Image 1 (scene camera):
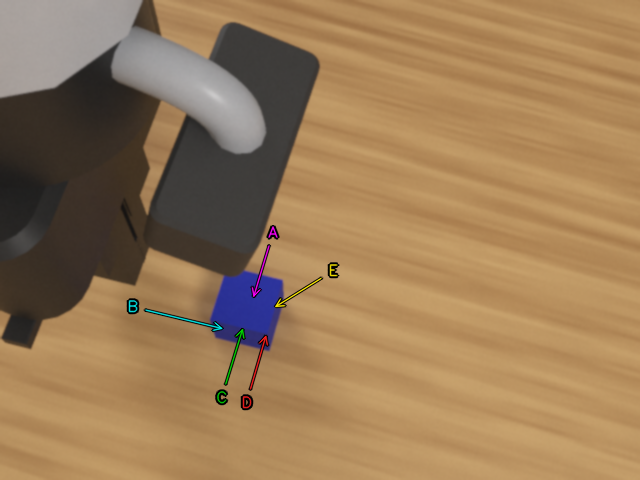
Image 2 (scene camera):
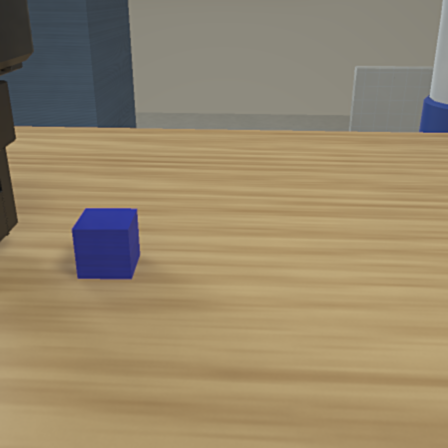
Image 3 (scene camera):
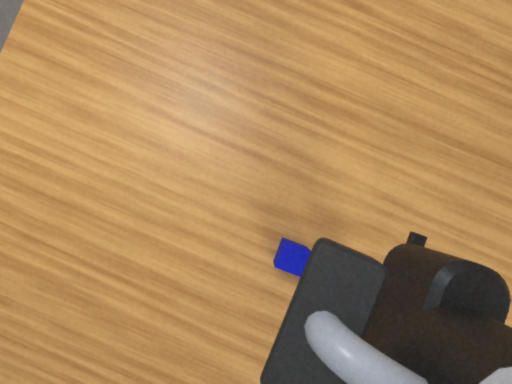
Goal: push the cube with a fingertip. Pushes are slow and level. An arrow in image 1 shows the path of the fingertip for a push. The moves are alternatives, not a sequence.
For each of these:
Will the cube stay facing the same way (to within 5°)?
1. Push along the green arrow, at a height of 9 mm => Yes.
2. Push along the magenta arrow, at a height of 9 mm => Yes.
